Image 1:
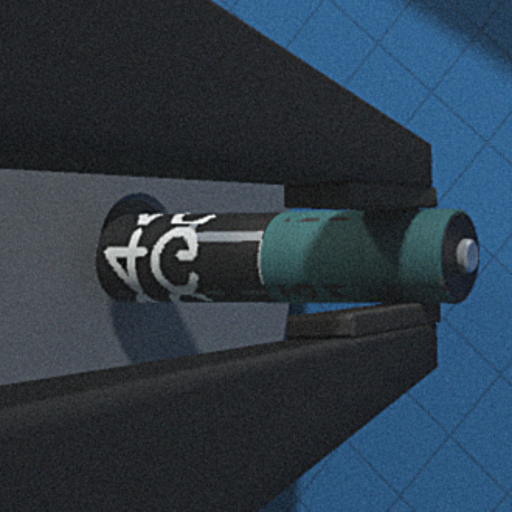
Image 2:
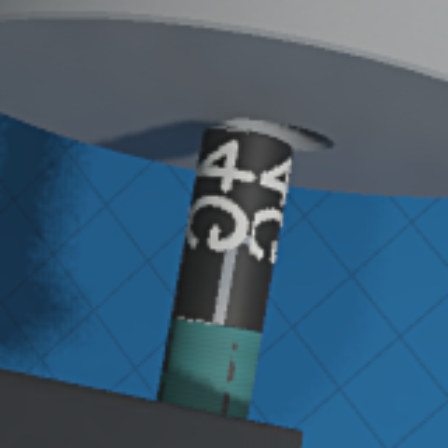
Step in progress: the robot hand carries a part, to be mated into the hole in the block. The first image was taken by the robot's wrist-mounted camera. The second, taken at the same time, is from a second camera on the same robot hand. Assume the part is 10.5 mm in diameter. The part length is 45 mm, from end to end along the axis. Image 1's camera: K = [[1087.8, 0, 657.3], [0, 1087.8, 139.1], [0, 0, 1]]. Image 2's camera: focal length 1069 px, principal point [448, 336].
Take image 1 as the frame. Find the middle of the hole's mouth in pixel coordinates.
[139, 248]

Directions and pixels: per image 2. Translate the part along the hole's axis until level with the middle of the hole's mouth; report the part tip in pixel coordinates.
[251, 125]

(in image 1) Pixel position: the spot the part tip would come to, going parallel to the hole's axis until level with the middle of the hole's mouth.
[113, 259]

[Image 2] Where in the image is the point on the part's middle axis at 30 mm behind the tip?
[204, 394]

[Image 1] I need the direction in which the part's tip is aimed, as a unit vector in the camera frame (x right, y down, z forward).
[-0.97, 0.03, 0.25]

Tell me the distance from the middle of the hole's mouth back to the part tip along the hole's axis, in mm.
2 mm

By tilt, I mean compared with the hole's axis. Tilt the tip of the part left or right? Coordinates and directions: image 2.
Left

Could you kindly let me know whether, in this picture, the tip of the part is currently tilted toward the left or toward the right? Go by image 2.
The tip is tilted toward the right.

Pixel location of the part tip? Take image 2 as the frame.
[249, 138]

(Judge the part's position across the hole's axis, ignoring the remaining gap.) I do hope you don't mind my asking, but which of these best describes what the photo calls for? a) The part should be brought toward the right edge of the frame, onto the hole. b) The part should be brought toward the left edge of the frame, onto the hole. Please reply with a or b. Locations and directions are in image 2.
a

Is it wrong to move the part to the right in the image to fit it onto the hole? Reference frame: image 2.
No

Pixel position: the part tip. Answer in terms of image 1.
[125, 258]

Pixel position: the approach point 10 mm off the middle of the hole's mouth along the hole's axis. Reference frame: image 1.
[209, 244]

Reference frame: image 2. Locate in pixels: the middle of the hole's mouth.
[276, 135]

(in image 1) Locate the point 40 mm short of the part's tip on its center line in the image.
[428, 256]

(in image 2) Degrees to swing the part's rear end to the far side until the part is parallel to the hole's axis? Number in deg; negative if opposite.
-1

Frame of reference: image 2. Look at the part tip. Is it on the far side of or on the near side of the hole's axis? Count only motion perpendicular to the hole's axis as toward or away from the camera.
near side

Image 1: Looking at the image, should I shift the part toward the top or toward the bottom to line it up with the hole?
Shift it toward the top of the image.

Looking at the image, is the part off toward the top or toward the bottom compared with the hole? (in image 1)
It's off toward the bottom of the image.
